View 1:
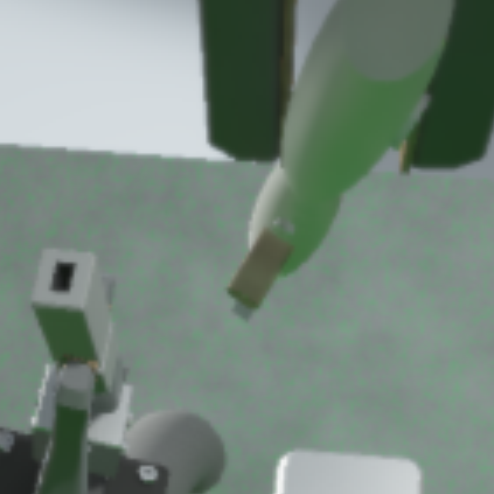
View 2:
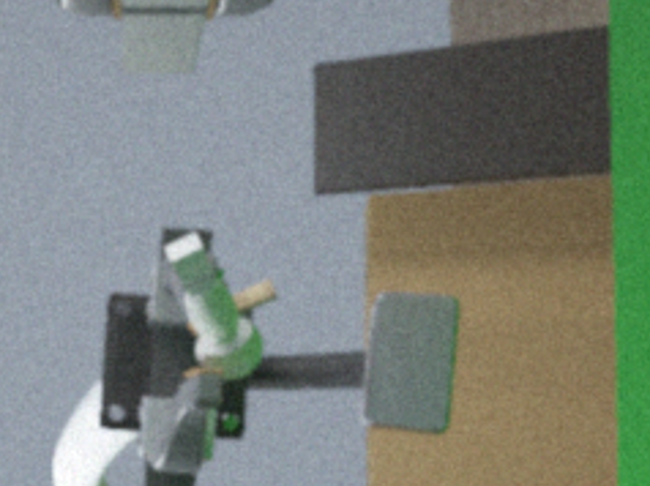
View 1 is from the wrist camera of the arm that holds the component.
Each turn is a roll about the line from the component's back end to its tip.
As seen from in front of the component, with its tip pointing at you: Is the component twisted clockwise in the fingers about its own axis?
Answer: no
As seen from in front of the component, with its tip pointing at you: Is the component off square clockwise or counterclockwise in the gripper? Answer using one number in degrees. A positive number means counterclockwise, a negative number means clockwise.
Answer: 28
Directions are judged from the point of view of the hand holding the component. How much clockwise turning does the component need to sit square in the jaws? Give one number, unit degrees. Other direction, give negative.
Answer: -28
